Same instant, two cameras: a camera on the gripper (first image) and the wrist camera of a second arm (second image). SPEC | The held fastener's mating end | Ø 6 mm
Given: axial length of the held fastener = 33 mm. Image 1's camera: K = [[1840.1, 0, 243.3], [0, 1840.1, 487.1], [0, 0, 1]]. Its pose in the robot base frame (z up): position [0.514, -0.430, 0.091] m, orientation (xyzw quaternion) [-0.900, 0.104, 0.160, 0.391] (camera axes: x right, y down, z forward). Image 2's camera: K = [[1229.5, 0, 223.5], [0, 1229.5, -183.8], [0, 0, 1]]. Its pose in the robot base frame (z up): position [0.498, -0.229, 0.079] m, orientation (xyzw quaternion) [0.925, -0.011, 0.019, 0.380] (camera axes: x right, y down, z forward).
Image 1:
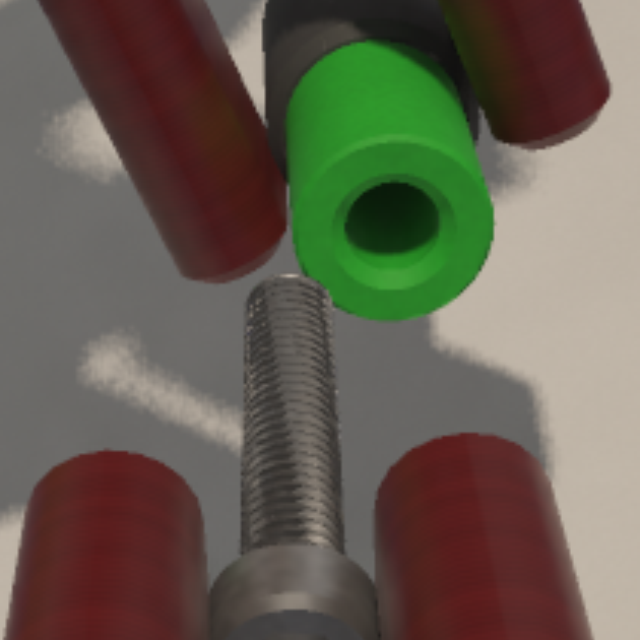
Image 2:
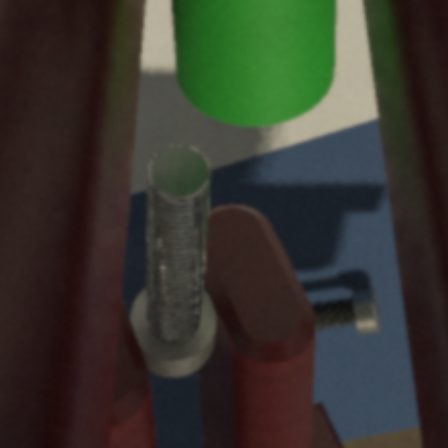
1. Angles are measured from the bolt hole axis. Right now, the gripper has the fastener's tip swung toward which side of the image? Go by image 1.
Right
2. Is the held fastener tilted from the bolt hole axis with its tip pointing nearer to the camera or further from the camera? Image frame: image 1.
Nearer
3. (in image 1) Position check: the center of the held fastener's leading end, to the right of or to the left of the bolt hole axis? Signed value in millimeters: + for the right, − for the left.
-8
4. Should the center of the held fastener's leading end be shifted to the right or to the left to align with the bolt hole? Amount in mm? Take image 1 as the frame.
Right, 8 mm
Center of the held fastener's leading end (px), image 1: x=289, y=307
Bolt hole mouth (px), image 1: x=393, y=232
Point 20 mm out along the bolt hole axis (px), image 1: x=418, y=364
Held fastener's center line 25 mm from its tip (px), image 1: x=292, y=565
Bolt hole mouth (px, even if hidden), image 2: x=255, y=69
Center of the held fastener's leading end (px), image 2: x=179, y=170
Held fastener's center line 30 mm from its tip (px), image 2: x=173, y=325
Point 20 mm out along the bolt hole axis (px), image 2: x=259, y=215
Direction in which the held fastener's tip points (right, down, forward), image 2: [0.05, -0.75, -0.66]
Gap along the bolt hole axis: 10 mm
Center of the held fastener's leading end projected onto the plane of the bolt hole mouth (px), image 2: x=173, y=90
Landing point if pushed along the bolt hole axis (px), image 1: x=285, y=243
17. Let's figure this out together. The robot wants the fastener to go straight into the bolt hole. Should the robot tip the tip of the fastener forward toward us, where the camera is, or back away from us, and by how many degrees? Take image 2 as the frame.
Back away from us, 8 degrees.
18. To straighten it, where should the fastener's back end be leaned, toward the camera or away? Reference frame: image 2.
It should be leaned toward the camera.
